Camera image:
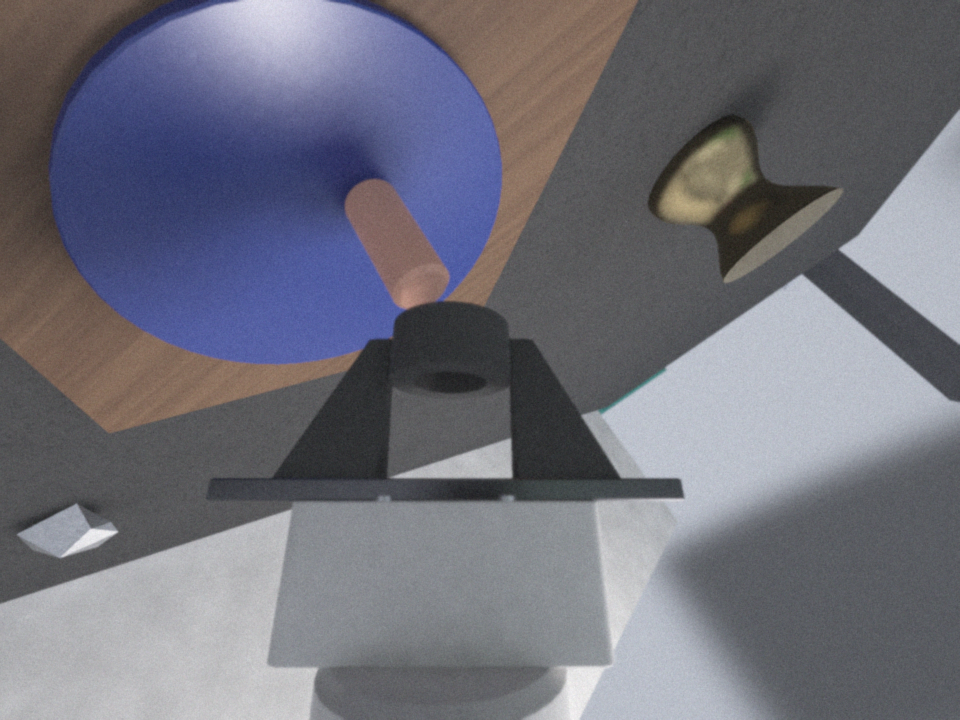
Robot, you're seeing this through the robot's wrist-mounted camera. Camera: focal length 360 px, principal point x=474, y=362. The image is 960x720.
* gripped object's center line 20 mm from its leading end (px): x=450, y=383
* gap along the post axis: 16.5 mm

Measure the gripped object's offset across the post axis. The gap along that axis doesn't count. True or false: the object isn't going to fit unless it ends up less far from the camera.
True
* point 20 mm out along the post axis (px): x=449, y=333
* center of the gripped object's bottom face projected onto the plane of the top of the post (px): x=431, y=295

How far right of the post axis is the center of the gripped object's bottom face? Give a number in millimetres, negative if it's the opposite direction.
1.5

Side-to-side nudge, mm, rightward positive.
-1.5 mm
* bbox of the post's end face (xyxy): [400, 272, 446, 309]
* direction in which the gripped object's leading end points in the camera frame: [0.00, -0.94, 0.35]
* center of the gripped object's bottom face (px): x=451, y=329
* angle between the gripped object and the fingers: 0°
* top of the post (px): x=424, y=291
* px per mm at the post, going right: 2.8
